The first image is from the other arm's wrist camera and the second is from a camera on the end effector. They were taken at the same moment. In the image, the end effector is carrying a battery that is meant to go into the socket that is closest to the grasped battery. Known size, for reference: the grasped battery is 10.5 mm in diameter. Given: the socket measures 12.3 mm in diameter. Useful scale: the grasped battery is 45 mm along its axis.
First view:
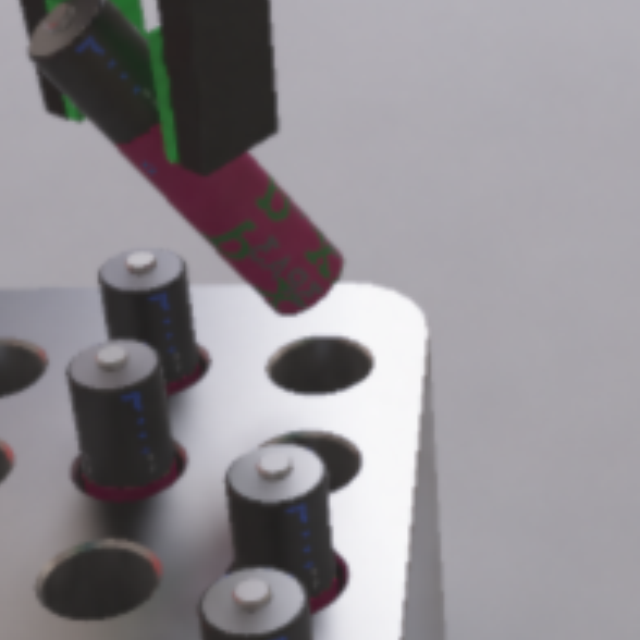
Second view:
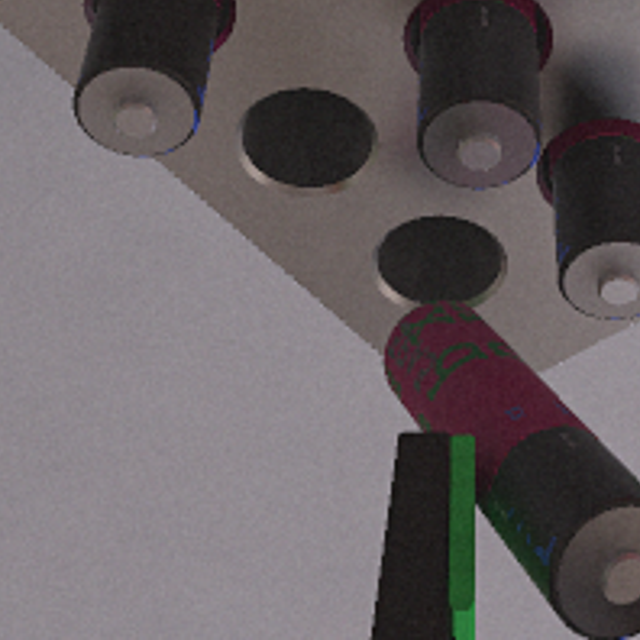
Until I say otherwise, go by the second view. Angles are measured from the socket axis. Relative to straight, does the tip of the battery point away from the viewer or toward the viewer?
away
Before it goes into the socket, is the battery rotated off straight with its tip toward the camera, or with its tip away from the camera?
It's rotated with its tip away from the camera.
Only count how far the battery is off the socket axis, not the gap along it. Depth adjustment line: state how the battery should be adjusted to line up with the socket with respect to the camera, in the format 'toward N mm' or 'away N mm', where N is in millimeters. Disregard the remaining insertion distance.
away 0.7 mm
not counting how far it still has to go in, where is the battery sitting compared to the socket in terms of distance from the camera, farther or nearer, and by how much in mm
nearer, 0.7 mm
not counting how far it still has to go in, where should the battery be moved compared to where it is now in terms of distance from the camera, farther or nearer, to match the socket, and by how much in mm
farther, 0.7 mm
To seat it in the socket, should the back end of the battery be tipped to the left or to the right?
left
